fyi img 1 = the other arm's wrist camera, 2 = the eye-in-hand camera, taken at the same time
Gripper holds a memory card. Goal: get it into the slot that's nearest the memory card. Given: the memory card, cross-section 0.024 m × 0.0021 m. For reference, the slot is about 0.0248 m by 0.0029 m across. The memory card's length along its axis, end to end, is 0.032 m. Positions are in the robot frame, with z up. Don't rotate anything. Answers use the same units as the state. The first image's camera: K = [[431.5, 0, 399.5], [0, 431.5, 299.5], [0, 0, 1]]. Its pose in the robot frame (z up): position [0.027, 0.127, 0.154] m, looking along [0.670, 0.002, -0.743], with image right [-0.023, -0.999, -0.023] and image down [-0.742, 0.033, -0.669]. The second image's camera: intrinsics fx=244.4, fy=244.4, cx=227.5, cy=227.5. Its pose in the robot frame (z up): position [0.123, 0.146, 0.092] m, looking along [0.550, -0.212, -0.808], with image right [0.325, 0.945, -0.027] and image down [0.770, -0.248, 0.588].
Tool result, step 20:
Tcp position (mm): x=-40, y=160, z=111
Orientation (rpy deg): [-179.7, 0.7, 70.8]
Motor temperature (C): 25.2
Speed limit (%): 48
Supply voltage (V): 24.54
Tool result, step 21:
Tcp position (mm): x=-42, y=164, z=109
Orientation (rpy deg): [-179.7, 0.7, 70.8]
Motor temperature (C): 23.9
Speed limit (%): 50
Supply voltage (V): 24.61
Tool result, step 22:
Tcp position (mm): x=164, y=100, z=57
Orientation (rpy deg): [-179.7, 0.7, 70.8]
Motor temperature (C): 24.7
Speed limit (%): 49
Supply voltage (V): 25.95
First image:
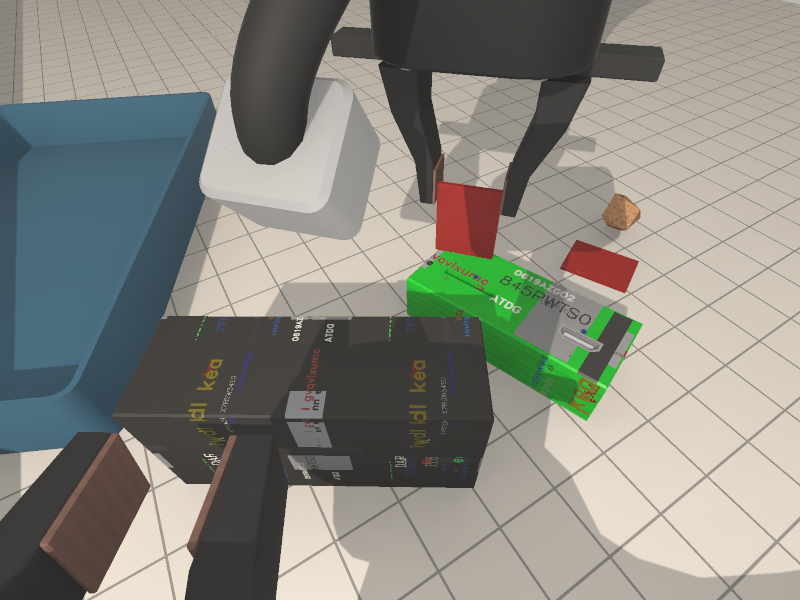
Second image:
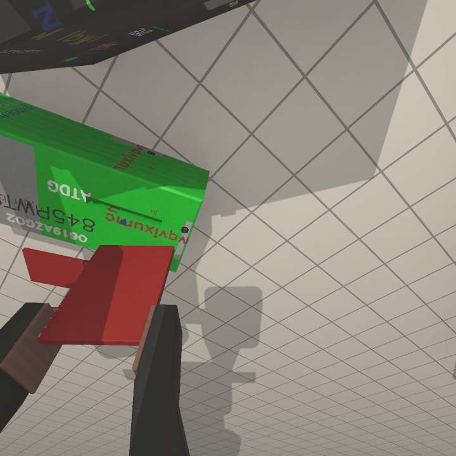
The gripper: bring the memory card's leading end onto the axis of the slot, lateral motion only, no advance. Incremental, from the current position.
x=-10, y=-2, z=0

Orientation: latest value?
[-179.7, 0.7, 70.8]

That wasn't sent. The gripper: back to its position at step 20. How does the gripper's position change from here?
x=-204, y=60, z=54

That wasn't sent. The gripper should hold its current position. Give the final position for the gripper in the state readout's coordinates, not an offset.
x=164, y=100, z=57
